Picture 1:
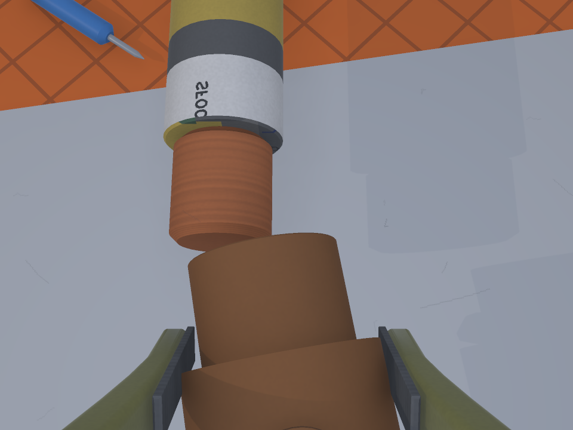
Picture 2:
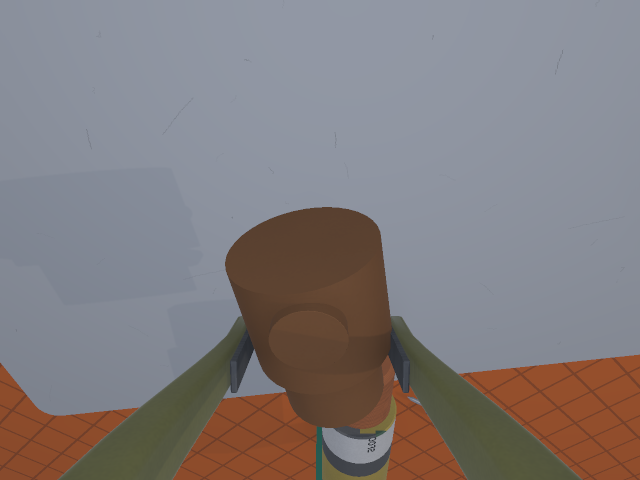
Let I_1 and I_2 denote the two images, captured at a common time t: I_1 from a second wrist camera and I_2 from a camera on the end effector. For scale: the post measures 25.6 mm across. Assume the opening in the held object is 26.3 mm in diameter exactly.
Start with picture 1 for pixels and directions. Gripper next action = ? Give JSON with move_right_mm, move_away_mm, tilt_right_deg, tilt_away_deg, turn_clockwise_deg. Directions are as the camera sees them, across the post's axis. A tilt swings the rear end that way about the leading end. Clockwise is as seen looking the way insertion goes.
{"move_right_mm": -9.8, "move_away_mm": 18.0, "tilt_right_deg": -10, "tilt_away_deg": 0, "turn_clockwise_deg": 0}
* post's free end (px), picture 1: [220, 243]
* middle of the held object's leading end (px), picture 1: [262, 254]
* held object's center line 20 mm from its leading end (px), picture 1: [278, 345]
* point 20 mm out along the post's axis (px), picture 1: [218, 324]
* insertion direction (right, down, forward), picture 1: [0.00, -0.96, 0.27]
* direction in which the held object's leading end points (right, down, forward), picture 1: [-0.18, -0.95, 0.26]
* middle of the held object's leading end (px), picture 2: [335, 384]
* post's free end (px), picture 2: [362, 359]
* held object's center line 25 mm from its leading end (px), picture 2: [322, 331]
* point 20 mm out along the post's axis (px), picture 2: [365, 320]
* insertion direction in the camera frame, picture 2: [0.00, 0.85, 0.52]
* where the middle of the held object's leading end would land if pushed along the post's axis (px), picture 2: [335, 396]
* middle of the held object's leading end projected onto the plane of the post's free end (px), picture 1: [262, 225]
